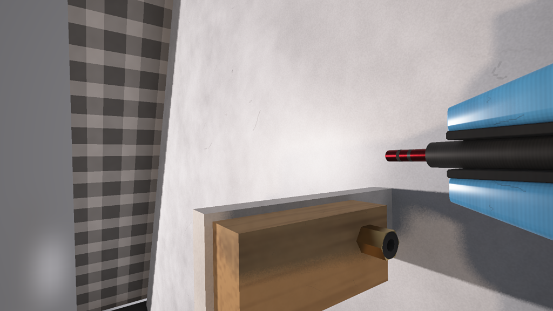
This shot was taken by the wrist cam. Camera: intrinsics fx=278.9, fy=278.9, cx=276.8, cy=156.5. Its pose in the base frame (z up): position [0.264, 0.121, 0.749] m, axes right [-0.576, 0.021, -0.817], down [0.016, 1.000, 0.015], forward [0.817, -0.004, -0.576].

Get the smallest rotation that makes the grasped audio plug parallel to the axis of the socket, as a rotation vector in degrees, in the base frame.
[0, -4, 0]
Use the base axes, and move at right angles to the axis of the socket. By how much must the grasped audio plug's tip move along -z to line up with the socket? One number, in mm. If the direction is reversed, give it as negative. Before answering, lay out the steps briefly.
Move down in the image ≈ 27.5 mm, along [0.01, 0.98, 0.18]
Move farther from the camera ≈ 7.7 mm, along [0.00, 0.18, -0.98]
z: 27.5 × 0.18 + 7.7 × -0.98 = -2.6 mm
=> 2.6
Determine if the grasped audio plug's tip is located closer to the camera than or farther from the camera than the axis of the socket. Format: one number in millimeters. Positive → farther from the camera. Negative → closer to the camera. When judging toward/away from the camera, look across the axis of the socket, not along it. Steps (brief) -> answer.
Leading end at [387, 155], socket at [390, 245]
Gap along the axis ≈ 1.1 mm
Pushed straight in, it lands at [384, 155]
Its miss has a component of 14.4 px closer to the camera
Scale that way ≈ 1.86 px/mm
Offset = 14.4 / 1.86 = 7.7 mm
=> -7.7
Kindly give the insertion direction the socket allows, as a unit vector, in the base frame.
[1.00, -0.01, 0.00]
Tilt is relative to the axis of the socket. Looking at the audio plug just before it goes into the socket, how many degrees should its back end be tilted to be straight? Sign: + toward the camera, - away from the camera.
-4°
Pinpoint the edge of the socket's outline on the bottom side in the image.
[390, 251]
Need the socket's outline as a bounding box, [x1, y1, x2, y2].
[386, 238, 394, 251]
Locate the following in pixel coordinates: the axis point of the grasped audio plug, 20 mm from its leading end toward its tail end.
[456, 154]
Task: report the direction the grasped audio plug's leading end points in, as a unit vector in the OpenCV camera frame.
[-0.52, 0.01, 0.86]
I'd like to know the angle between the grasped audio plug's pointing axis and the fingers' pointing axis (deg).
0
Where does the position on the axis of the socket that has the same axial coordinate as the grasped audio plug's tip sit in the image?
[393, 246]
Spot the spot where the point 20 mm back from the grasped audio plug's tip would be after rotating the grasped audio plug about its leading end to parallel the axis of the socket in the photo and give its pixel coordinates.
[459, 155]
